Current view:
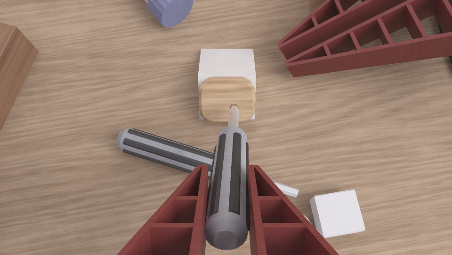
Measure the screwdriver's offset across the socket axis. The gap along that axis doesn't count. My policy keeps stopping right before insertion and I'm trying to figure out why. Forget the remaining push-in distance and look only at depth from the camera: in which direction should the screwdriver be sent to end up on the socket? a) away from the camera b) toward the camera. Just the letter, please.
a
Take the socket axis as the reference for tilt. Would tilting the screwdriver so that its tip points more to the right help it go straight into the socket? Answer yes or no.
no
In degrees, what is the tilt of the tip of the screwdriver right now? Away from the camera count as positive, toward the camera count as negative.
-3°
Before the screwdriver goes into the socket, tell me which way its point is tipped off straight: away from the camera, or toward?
Toward
